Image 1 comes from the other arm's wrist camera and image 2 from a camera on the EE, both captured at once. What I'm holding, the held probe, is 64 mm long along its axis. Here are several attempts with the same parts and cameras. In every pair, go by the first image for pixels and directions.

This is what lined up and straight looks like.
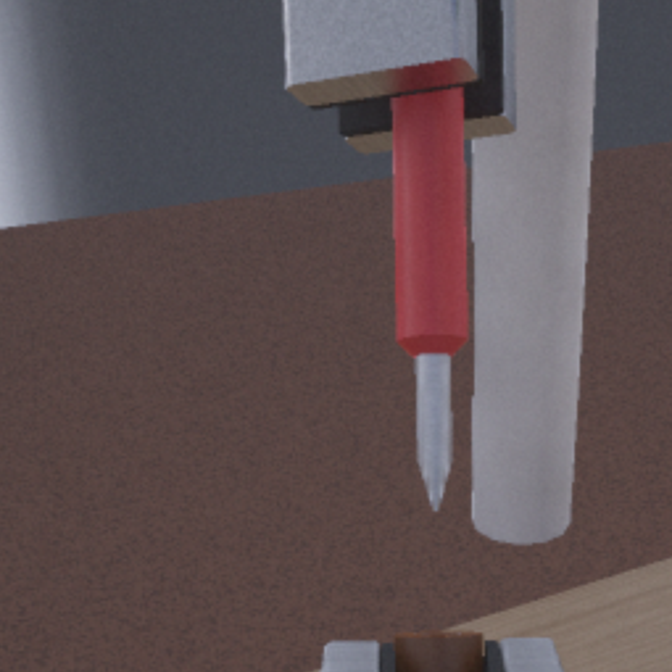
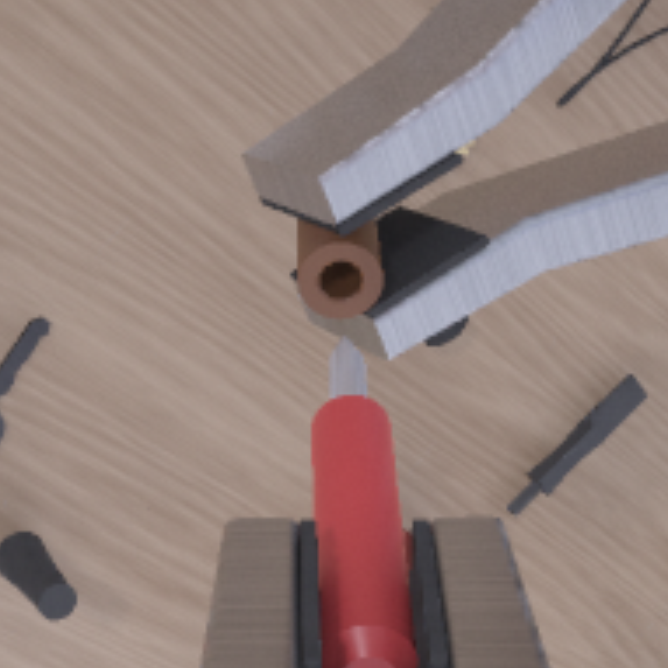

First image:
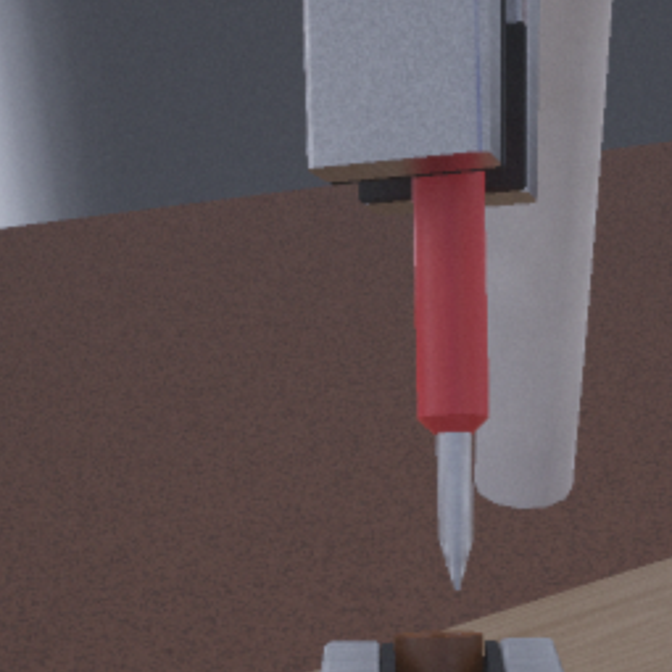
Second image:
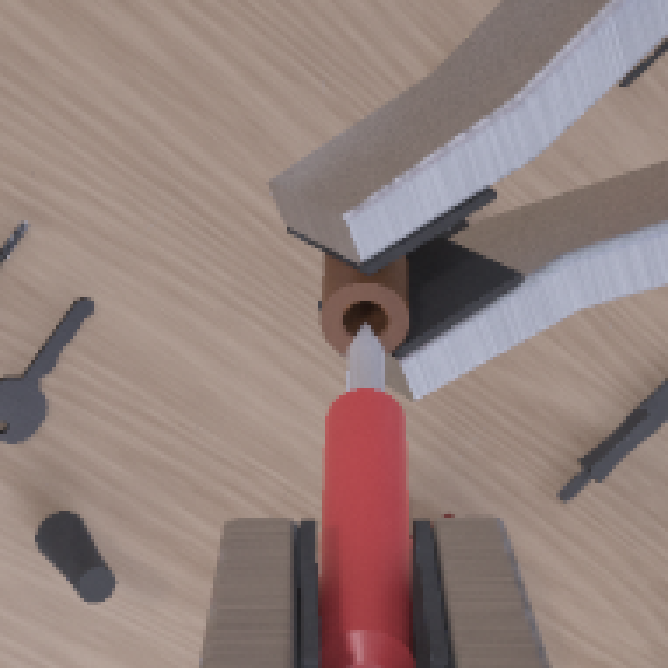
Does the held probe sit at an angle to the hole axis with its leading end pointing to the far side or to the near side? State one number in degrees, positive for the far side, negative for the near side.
0
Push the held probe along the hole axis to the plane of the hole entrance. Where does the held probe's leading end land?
[458, 634]
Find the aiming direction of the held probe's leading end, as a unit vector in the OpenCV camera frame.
[0.02, 1.00, 0.00]

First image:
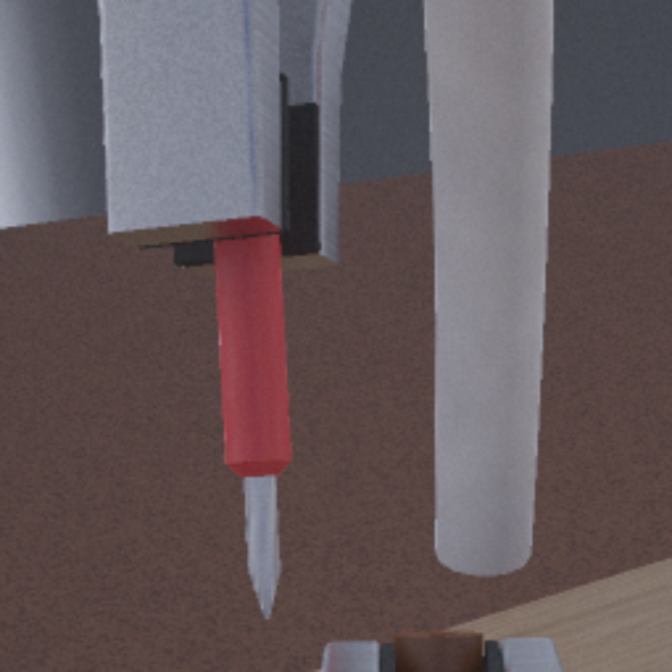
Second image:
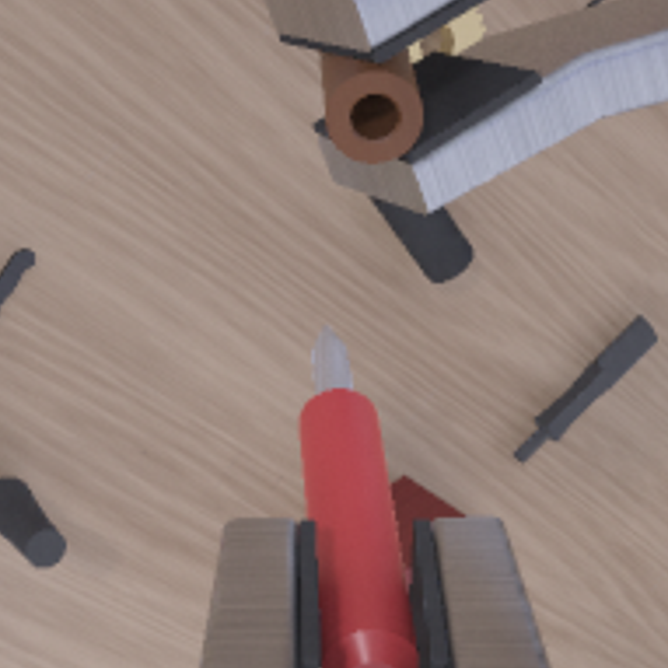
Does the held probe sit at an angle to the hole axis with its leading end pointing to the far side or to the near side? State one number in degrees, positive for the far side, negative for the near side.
1
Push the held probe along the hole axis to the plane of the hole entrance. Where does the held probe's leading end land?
[267, 630]
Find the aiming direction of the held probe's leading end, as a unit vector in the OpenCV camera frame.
[0.05, 1.00, 0.02]

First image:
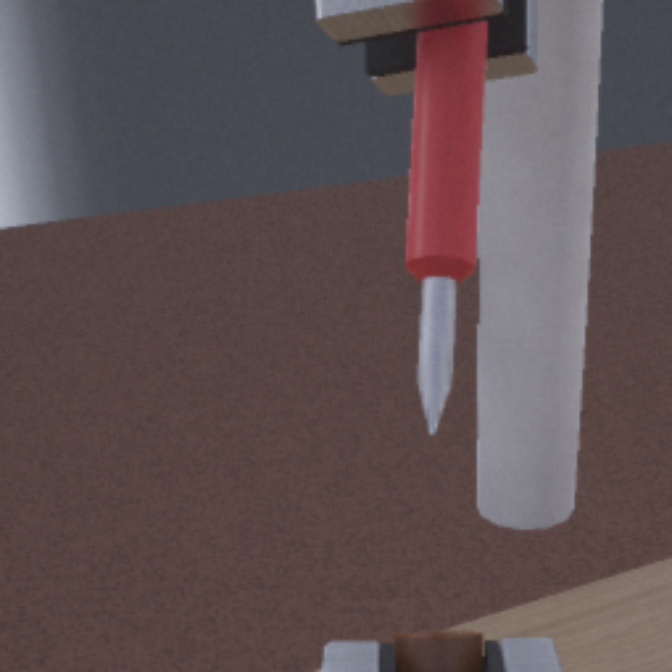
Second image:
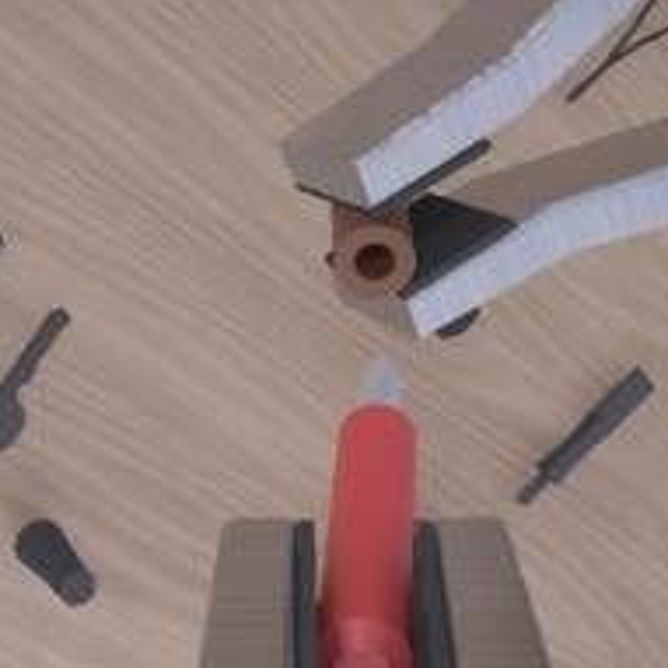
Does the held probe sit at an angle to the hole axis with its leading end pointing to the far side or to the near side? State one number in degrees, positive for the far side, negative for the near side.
-4
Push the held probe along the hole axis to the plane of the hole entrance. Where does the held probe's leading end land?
[436, 634]
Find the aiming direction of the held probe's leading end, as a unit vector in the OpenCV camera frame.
[-0.05, 1.00, -0.06]

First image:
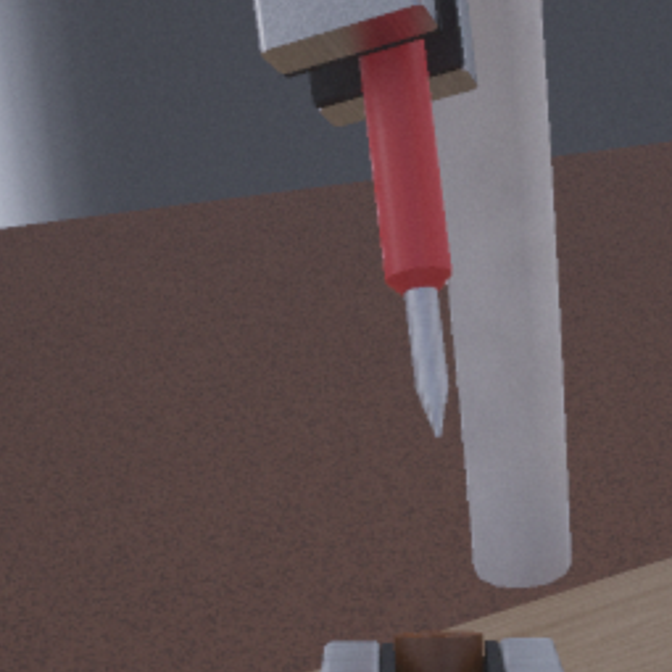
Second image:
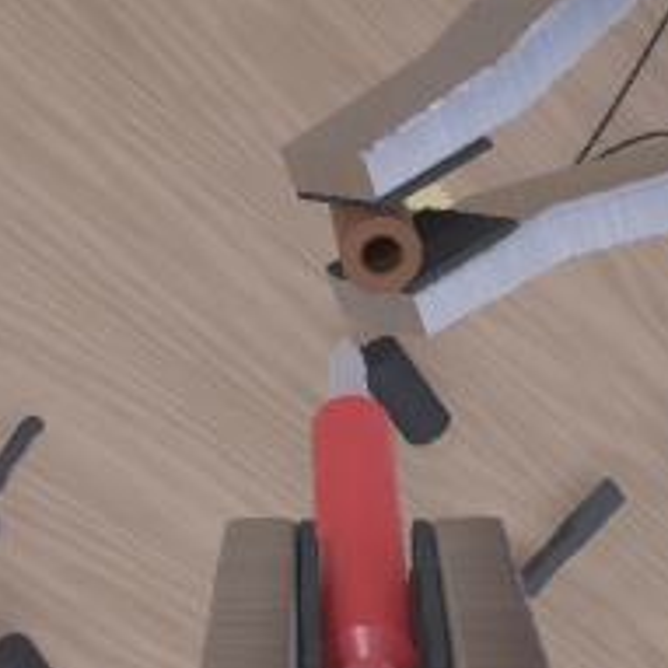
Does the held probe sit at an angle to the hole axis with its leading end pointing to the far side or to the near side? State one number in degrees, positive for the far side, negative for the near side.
-4
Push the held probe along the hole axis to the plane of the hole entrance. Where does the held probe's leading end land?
[442, 630]
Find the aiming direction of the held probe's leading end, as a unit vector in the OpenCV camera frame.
[0.12, 0.99, -0.07]

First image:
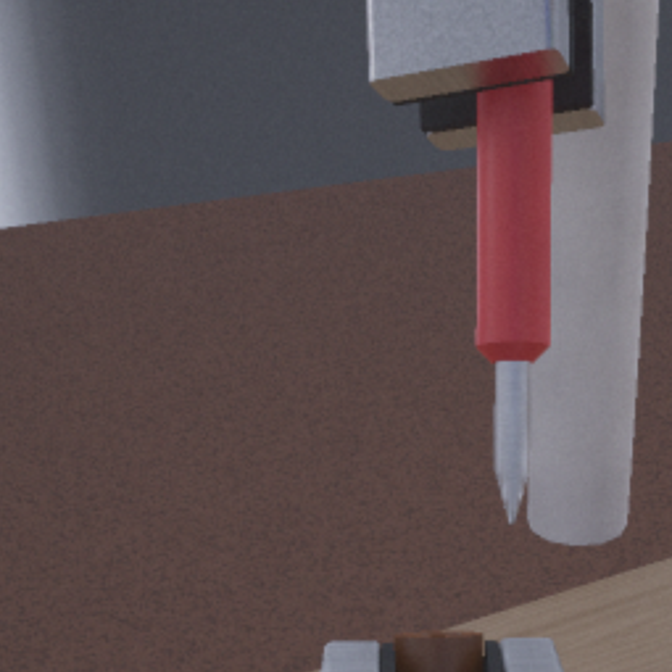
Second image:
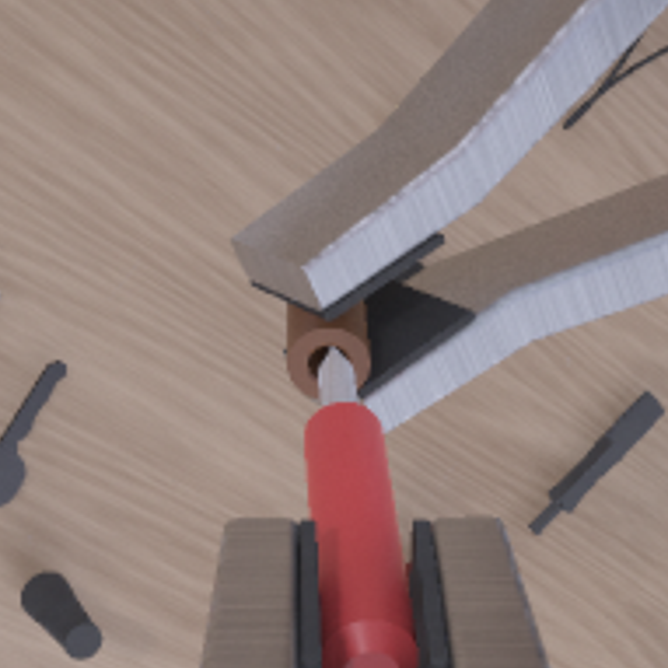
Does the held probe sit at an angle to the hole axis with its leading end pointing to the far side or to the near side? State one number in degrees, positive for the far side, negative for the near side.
2
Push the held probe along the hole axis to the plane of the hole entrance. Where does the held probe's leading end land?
[514, 634]
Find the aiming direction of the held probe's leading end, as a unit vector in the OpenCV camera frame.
[0.00, 1.00, 0.04]
